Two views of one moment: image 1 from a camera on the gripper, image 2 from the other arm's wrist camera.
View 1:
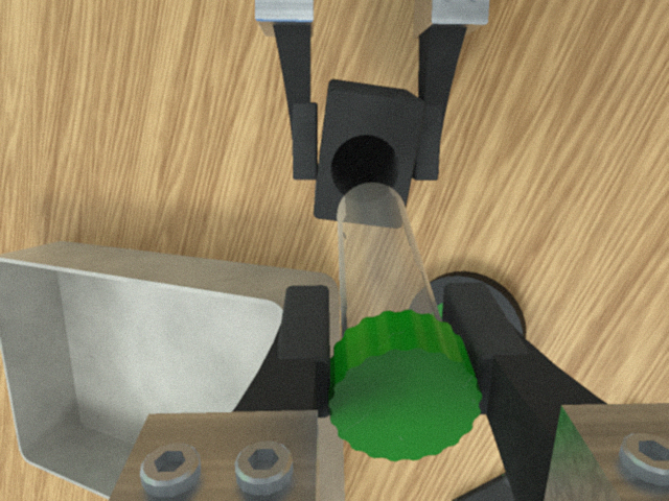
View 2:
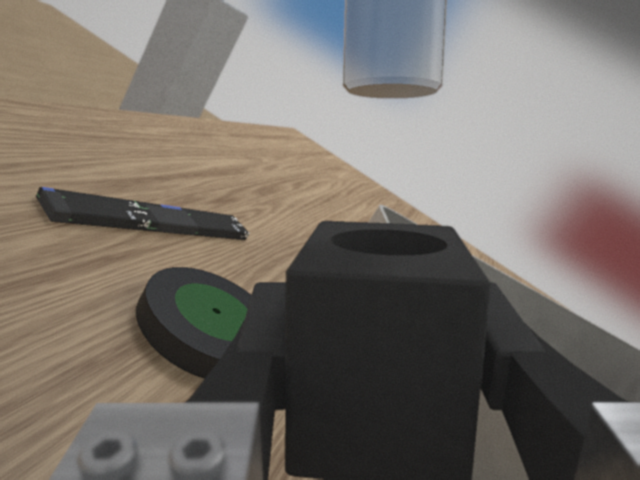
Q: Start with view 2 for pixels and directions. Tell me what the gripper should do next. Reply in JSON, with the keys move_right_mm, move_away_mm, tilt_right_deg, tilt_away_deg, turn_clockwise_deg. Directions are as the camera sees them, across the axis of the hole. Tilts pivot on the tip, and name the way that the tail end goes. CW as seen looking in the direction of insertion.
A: {"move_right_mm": 0.7, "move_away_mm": -5.5, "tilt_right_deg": 1, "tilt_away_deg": -6, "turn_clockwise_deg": 0}
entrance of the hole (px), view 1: [365, 169]
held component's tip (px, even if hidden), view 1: [371, 213]
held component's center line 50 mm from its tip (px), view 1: [390, 323]
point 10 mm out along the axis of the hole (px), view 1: [367, 177]
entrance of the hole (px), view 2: [388, 240]
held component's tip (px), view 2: [391, 91]
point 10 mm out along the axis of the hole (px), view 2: [390, 187]
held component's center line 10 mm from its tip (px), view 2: [393, 35]
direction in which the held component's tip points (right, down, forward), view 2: [-0.02, 0.99, 0.11]
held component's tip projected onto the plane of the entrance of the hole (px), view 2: [385, 234]
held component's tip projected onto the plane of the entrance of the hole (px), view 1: [364, 186]
